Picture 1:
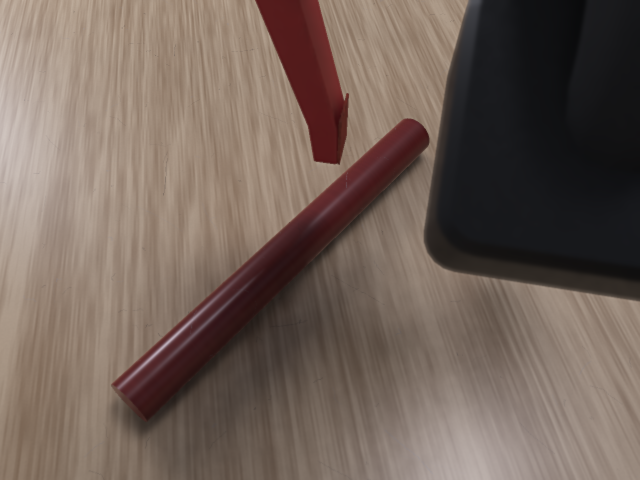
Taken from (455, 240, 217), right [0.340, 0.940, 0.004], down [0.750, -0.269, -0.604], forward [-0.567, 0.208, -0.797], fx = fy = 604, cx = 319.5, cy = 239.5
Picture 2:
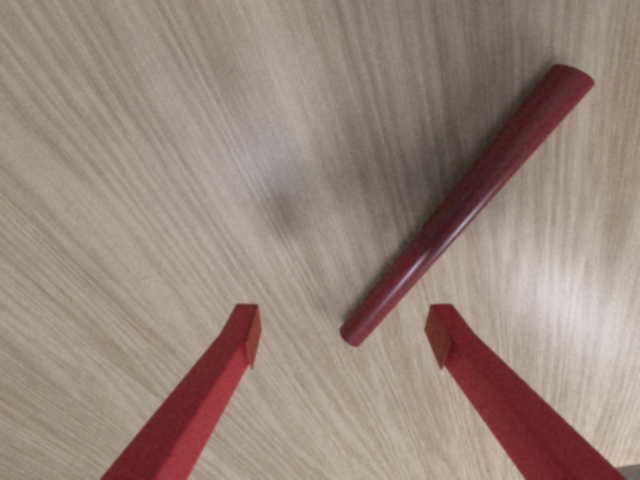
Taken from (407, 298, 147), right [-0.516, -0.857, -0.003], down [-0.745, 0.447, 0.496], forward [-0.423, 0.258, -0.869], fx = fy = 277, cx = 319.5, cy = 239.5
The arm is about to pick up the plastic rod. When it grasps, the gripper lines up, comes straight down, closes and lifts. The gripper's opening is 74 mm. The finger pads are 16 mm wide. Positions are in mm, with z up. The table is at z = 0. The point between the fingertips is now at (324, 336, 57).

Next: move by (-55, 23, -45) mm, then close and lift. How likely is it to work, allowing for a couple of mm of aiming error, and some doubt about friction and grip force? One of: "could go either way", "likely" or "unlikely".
could go either way

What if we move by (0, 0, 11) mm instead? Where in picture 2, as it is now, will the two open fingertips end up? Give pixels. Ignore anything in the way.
(255, 335) and (435, 335)

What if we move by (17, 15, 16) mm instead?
(193, 335) and (387, 335)

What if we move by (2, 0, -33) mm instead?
(269, 270) and (404, 270)

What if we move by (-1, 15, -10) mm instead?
(241, 314) and (391, 314)

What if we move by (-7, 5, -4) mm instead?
(262, 324) and (419, 324)

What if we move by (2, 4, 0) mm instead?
(249, 317) and (415, 317)

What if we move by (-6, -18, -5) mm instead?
(302, 302) and (465, 302)

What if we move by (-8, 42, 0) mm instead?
(201, 358) and (351, 358)
